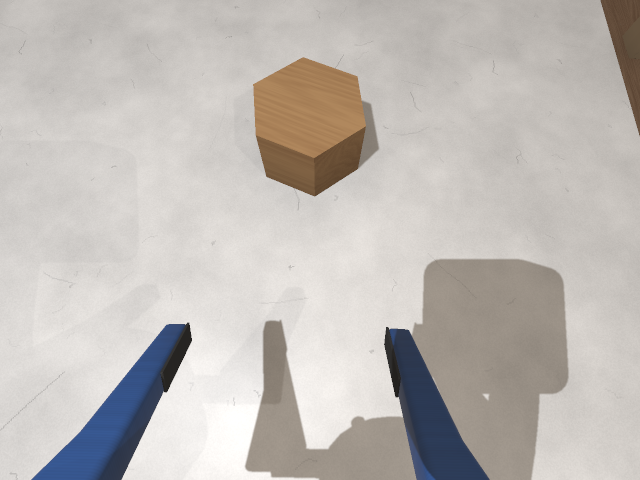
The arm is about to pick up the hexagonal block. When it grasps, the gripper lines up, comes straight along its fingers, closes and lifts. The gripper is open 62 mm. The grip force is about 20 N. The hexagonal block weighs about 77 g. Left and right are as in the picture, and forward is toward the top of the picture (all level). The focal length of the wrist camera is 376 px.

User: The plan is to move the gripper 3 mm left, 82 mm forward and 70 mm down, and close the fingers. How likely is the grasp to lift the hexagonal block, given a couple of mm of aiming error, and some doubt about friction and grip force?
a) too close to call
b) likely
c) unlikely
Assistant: c

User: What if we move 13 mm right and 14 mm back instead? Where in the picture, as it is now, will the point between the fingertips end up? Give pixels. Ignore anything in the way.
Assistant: (330, 379)

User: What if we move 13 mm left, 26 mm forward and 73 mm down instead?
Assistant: (274, 299)

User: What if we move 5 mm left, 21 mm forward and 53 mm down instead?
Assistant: (287, 301)

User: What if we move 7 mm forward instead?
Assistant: (288, 312)
